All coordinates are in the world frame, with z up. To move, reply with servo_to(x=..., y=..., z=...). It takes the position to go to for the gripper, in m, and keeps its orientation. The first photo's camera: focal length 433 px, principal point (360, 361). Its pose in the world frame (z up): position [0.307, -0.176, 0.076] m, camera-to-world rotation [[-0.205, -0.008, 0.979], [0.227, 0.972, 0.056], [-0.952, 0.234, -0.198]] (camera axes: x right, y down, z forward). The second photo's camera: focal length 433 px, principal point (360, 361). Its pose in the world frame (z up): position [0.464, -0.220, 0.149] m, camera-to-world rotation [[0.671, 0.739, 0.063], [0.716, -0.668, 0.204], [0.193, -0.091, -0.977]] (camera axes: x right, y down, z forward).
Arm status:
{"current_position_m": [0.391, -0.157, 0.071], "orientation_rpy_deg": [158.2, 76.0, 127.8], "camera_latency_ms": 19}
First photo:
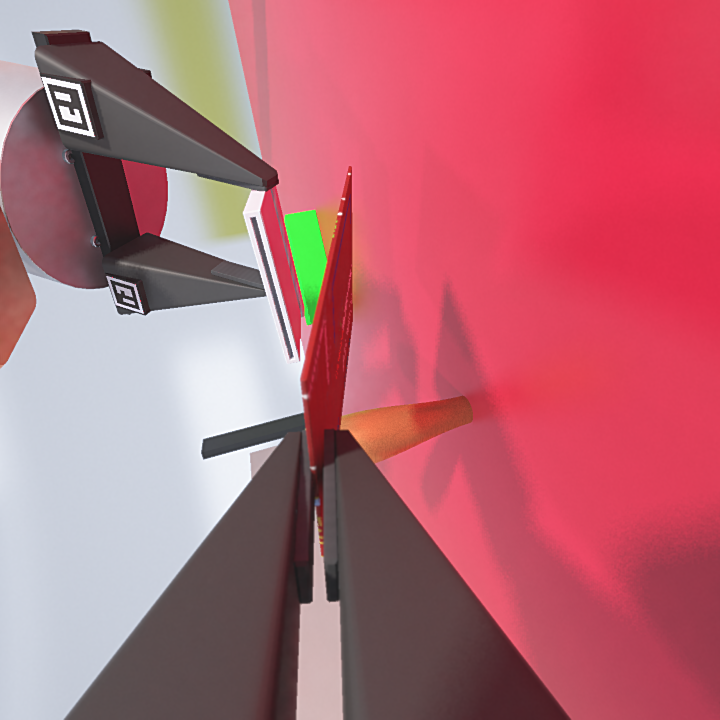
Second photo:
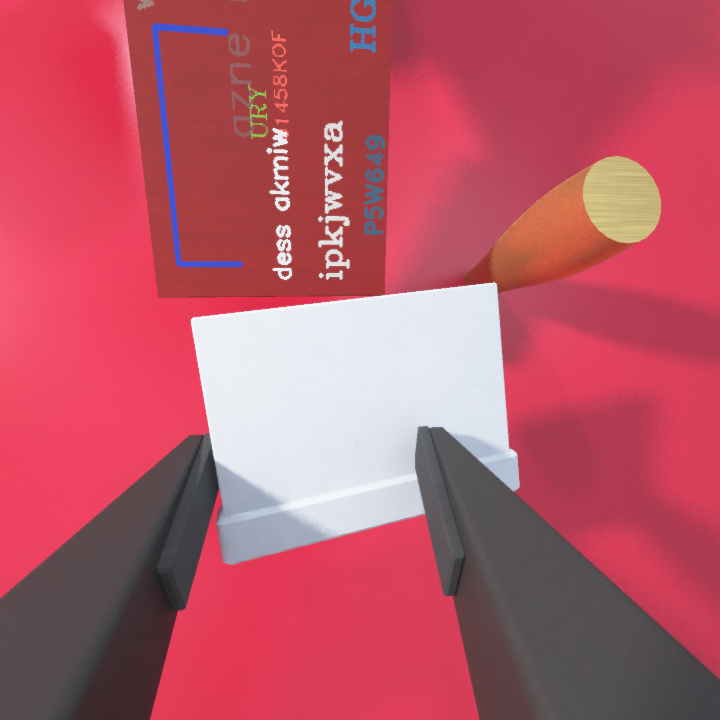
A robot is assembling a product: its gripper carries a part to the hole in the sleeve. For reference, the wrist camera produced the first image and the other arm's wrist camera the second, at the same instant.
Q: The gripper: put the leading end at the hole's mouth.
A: servo_to(x=0.406, y=-0.150, z=0.097)
